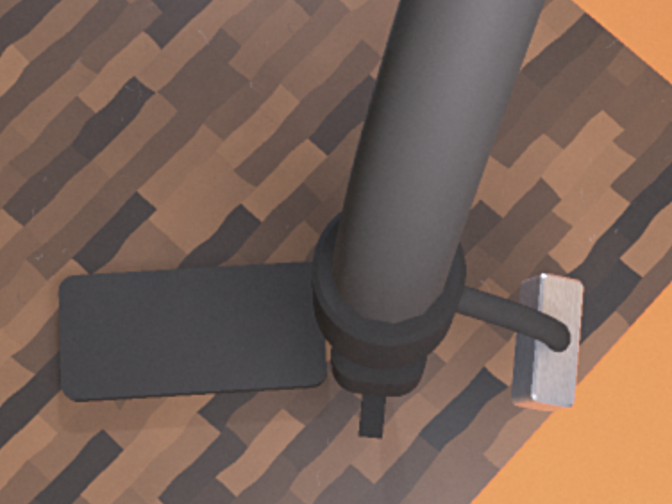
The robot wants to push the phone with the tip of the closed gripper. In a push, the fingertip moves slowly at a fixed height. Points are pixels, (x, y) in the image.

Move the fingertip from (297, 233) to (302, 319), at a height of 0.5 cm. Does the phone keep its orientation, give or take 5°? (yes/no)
no
